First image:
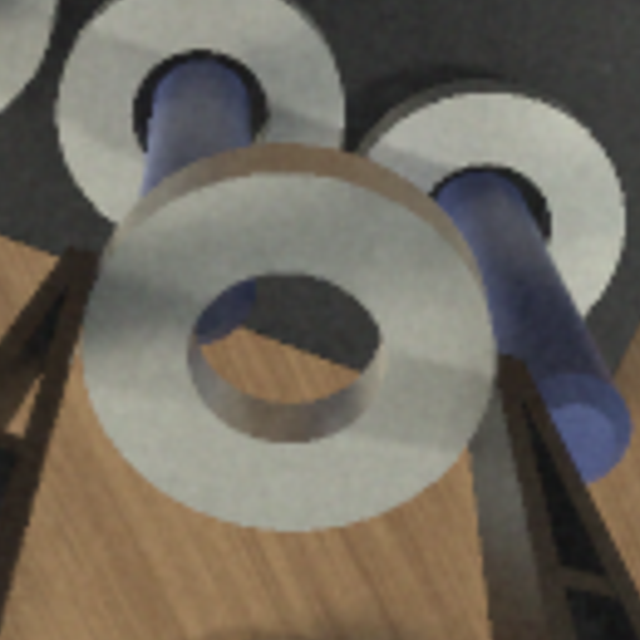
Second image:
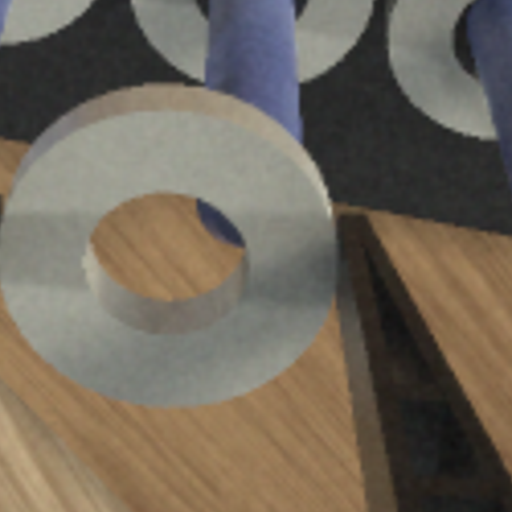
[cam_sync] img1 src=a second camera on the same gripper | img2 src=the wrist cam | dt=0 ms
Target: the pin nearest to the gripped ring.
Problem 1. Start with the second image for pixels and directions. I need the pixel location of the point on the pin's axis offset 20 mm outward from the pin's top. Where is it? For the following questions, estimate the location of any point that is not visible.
x=249, y=360
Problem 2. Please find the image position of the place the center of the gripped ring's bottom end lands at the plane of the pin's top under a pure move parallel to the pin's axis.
x=169, y=218
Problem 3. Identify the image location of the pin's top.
x=250, y=218
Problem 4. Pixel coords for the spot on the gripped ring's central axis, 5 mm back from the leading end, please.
x=166, y=260
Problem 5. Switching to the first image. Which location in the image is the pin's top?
x=190, y=296
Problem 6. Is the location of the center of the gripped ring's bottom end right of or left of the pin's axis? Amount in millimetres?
8.5 mm right
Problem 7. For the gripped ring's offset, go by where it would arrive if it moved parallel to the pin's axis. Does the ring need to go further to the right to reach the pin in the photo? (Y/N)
N
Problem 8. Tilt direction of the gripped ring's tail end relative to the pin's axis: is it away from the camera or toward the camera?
Away
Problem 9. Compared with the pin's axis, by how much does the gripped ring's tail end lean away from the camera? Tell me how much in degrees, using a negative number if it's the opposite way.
6
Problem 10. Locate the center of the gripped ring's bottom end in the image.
x=288, y=321
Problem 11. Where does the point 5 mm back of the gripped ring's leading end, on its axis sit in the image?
x=286, y=354
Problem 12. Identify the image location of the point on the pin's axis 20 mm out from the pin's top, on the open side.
x=184, y=411
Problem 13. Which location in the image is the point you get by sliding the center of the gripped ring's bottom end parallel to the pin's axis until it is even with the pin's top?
x=287, y=310
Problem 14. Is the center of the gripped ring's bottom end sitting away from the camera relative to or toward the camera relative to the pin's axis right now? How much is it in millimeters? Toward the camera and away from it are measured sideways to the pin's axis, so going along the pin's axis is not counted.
1.4 mm away
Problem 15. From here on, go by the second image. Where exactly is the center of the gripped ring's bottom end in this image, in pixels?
x=167, y=232
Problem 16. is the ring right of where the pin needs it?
no
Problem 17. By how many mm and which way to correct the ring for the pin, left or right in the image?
8.6 mm right
